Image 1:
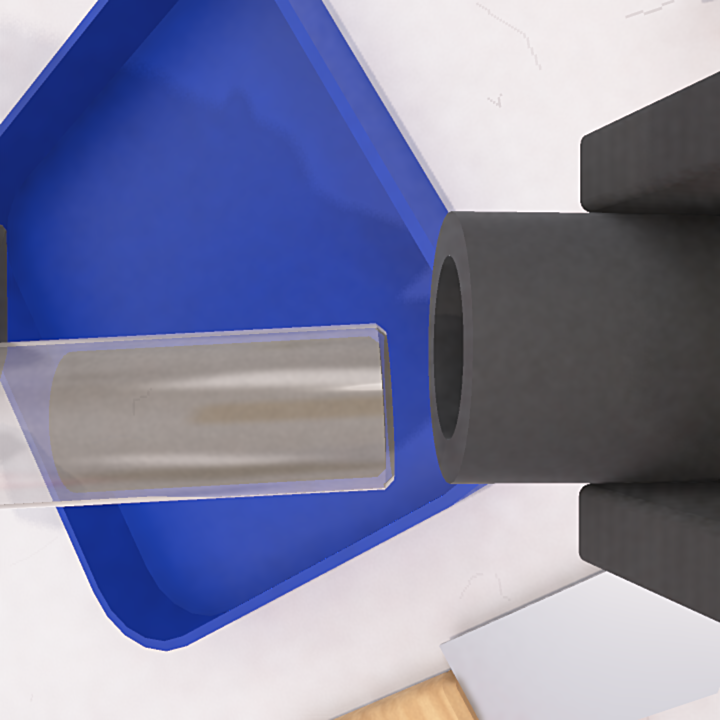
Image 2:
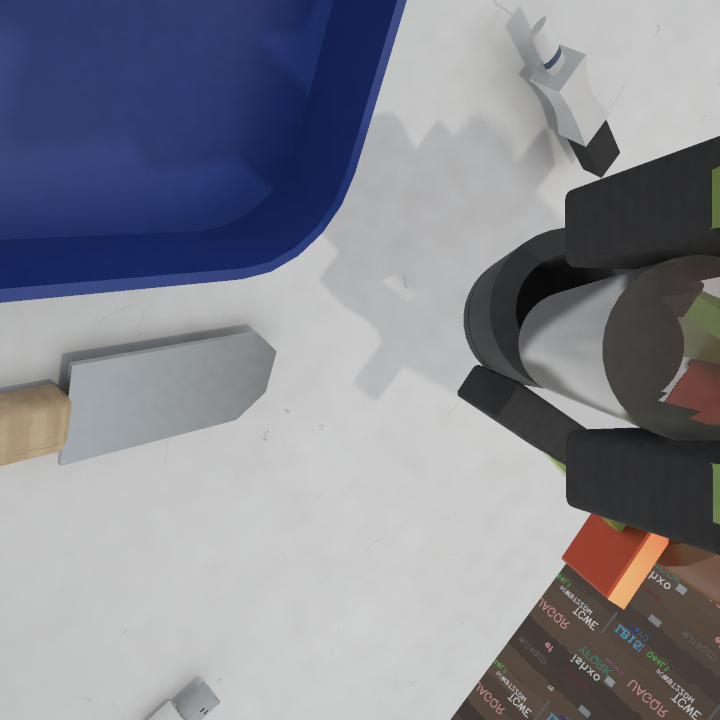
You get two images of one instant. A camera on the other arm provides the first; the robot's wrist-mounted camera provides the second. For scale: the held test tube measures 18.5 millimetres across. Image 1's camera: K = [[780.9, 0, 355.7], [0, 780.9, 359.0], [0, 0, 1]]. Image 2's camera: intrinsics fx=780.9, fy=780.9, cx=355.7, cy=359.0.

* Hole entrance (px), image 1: (446, 347)
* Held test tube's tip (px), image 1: (389, 405)
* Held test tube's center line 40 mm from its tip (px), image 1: (32, 423)
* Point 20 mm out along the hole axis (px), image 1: (271, 347)
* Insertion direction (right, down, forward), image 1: [1.00, 0.00, 0.05]
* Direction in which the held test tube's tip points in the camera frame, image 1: [1.00, -0.05, 0.01]
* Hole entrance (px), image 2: (572, 309)
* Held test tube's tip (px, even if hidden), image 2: (570, 343)
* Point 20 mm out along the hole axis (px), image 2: (605, 302)
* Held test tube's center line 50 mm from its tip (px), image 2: (658, 347)
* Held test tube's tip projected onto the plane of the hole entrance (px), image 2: (560, 344)
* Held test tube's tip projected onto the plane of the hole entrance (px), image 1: (449, 405)
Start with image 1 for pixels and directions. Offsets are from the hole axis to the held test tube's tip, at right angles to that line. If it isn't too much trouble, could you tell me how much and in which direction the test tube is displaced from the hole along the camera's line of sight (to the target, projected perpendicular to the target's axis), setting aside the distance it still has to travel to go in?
1.5 mm toward the camera
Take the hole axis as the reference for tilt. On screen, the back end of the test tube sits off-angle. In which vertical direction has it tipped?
Down
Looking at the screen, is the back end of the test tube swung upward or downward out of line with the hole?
downward
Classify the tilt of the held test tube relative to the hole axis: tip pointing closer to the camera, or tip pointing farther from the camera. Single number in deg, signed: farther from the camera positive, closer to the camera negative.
-2
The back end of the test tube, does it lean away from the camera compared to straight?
Yes
